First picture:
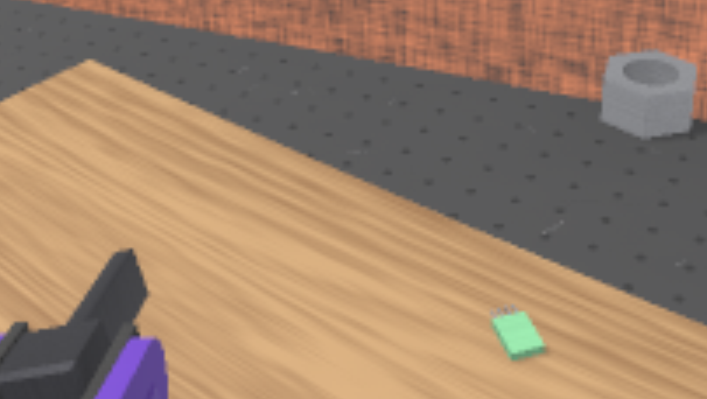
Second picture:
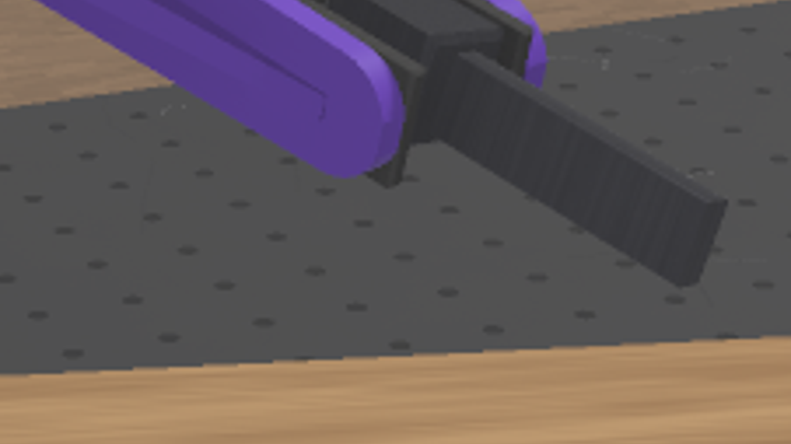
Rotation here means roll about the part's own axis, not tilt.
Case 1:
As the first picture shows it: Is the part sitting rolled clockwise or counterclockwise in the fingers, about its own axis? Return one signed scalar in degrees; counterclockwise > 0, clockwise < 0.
11.7
